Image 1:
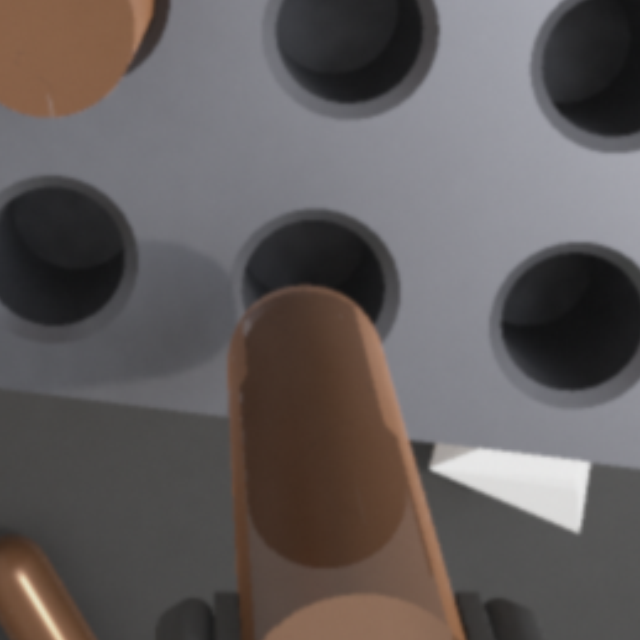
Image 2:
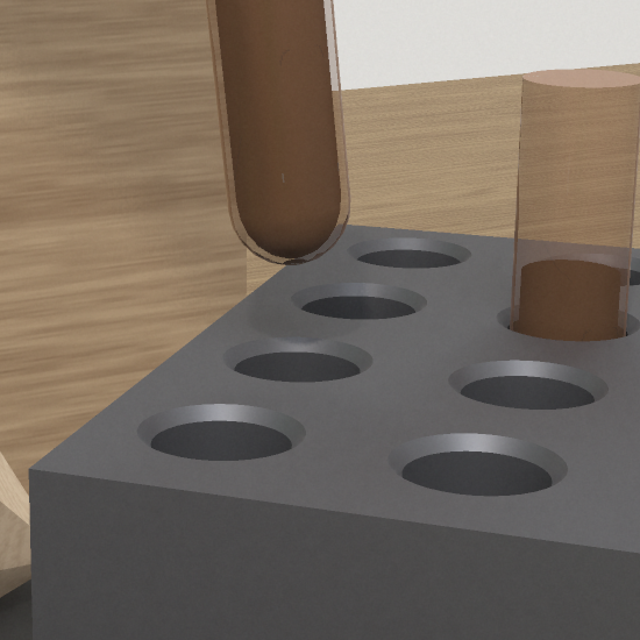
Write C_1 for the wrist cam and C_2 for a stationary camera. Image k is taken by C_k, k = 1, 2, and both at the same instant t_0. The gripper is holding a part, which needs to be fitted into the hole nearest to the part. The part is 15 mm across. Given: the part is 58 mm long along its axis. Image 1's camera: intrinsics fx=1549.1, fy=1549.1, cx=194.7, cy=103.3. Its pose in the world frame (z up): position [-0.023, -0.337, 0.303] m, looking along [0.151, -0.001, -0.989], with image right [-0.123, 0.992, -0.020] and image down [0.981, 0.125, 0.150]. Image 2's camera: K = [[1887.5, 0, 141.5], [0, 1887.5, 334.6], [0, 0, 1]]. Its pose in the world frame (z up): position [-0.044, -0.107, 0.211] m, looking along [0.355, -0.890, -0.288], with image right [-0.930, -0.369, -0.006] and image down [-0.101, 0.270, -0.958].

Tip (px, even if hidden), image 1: [300, 333]
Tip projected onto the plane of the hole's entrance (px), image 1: [294, 300]
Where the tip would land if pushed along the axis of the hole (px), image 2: [293, 353]
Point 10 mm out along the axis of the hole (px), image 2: [298, 280]
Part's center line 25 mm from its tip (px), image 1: [319, 451]
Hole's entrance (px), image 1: [313, 293]
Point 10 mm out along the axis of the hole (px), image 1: [319, 319]
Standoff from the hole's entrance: 1.18 cm
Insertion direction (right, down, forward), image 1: [0.02, -0.15, 0.99]
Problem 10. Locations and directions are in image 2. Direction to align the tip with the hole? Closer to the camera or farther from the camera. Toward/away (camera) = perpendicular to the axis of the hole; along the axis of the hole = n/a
Closer
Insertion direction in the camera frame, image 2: [0.01, 0.96, 0.29]
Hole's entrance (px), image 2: [297, 358]
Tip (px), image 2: [295, 262]
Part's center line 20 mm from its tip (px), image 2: [279, 101]
